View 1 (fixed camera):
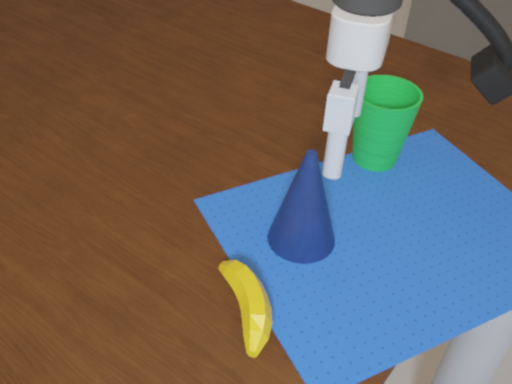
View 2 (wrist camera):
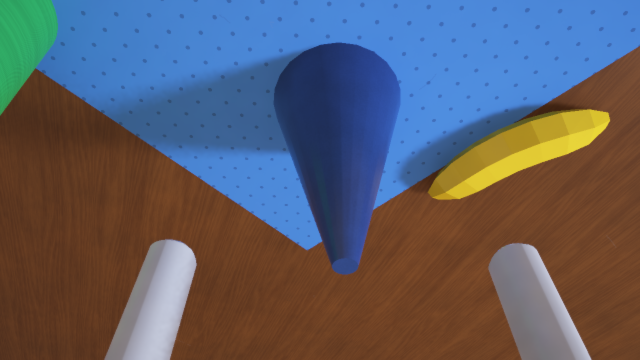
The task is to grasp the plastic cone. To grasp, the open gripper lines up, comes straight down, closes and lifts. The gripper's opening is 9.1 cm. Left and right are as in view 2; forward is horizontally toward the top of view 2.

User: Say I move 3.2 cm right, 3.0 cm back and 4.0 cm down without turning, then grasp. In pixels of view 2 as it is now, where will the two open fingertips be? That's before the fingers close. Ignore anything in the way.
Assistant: [306, 225] and [517, 227]

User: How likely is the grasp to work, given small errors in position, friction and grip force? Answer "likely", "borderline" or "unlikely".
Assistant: borderline
